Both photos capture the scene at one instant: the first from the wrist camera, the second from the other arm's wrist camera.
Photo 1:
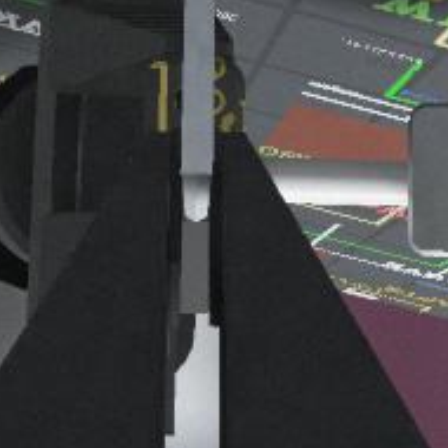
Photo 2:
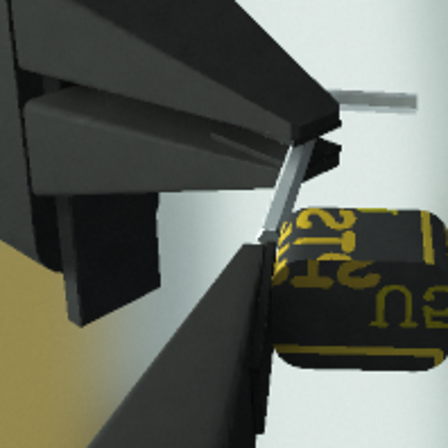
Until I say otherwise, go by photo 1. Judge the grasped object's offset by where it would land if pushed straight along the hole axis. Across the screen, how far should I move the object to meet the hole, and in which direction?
1.5 mm to the left
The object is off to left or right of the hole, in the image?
Right
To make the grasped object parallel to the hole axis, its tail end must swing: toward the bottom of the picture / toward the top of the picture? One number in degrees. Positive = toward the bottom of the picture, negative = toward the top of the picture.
5
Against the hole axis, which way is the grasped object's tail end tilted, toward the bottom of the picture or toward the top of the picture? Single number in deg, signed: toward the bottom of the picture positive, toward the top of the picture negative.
-5
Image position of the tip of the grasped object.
(196, 209)
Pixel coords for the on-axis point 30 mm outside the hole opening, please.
(186, 72)
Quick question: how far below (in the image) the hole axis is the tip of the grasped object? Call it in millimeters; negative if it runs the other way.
18.6
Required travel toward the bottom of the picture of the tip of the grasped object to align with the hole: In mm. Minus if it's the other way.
-18.6
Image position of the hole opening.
(187, 99)
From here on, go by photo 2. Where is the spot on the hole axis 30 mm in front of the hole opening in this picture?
(391, 172)
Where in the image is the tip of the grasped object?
(269, 239)
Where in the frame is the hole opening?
(393, 262)
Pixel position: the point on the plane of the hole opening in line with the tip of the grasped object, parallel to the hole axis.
(267, 249)
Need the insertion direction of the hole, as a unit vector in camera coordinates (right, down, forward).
[-0.01, 0.39, -0.92]
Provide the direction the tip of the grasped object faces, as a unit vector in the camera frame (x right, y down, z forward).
[-0.09, 0.38, -0.92]
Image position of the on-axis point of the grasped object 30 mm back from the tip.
(299, 154)
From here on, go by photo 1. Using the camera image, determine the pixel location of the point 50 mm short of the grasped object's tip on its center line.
(196, 165)
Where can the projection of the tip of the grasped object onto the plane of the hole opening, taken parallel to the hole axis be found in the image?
(196, 210)
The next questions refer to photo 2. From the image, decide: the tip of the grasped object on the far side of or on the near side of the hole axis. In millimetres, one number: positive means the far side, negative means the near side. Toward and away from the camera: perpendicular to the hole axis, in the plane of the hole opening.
-0.7
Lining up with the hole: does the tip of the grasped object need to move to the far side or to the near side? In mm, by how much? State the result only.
Far side, 0.7 mm
